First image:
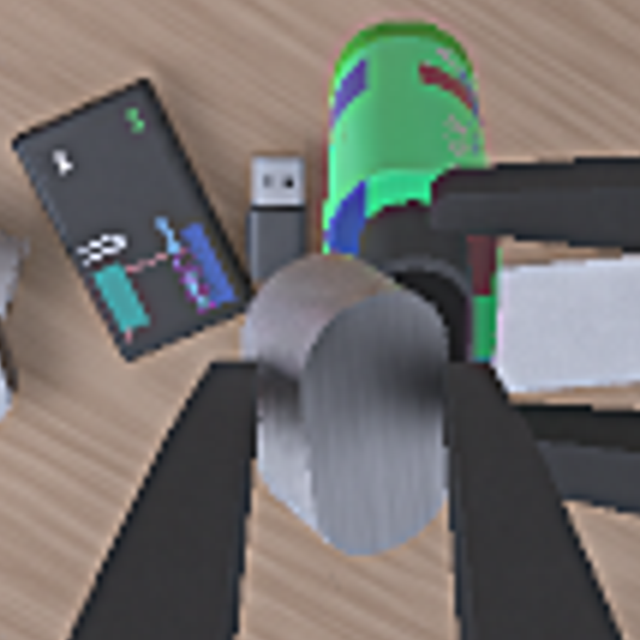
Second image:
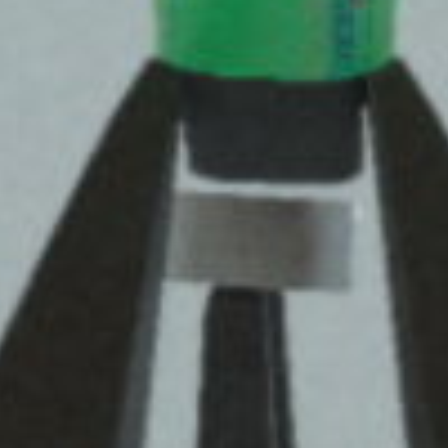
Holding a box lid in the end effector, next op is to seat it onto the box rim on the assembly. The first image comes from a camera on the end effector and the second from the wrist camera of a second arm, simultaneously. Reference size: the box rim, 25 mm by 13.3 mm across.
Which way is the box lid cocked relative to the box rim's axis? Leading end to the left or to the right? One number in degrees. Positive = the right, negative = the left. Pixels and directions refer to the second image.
4
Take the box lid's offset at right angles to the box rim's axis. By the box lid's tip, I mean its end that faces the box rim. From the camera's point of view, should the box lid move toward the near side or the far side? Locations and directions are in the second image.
Toward the near side.
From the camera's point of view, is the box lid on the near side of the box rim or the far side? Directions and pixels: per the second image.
The far side.
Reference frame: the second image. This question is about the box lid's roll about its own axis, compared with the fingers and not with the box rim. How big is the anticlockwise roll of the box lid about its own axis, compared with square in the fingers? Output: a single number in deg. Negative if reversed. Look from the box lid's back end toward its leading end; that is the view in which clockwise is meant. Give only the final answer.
7
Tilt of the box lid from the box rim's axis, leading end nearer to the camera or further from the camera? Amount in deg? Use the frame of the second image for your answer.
31° further
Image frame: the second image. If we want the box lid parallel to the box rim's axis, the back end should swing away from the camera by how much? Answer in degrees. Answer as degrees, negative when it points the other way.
31
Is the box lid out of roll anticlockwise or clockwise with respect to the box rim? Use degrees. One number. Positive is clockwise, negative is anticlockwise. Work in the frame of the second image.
-6
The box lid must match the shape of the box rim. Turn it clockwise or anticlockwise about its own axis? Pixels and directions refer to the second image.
clockwise
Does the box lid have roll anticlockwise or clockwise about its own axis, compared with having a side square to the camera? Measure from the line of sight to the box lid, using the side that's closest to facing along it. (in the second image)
anticlockwise
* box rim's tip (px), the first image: (415, 360)
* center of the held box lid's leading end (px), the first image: (318, 379)
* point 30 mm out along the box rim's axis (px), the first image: (422, 494)
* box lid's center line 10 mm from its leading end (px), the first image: (367, 415)
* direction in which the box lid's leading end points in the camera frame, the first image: [-0.51, -0.31, 0.80]
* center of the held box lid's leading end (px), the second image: (259, 196)
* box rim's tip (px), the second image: (274, 161)
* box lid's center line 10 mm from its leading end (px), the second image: (254, 265)
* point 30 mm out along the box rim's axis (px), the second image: (274, 347)
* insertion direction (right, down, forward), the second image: [0.00, -0.96, -0.30]
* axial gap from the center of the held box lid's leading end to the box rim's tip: 11.5 mm
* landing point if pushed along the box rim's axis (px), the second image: (259, 126)
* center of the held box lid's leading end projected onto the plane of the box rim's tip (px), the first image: (321, 333)
